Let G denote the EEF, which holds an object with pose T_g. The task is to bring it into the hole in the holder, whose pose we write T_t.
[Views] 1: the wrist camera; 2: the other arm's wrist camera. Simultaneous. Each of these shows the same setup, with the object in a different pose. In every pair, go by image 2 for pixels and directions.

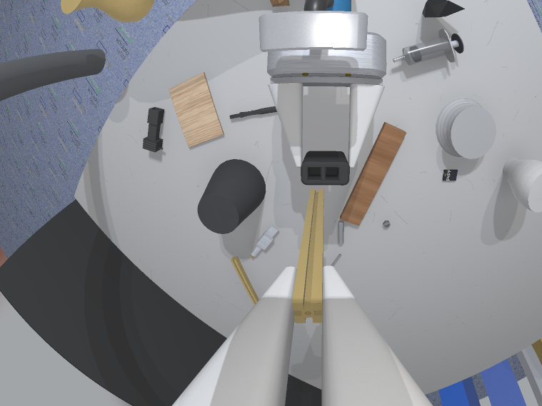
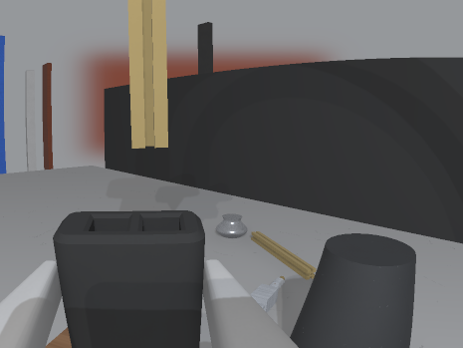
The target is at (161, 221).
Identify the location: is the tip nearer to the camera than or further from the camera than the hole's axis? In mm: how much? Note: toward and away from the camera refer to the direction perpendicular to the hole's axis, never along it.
11.2 mm further
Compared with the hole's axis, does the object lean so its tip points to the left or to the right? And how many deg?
0 degrees
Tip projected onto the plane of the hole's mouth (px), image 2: (151, 207)

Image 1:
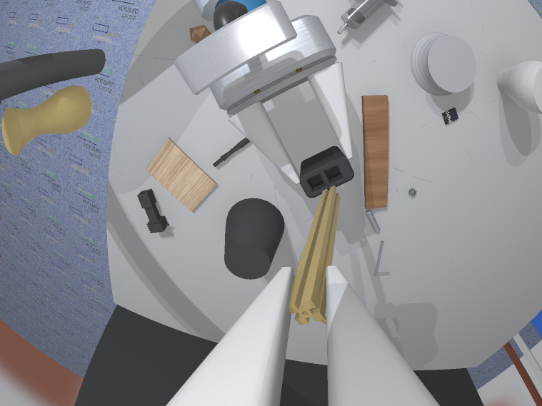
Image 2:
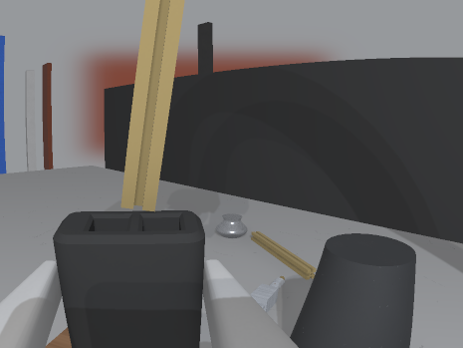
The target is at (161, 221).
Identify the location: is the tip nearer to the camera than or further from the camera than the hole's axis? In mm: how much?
12.1 mm further
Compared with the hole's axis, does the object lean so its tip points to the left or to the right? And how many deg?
9 degrees left
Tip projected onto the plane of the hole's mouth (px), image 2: (138, 206)
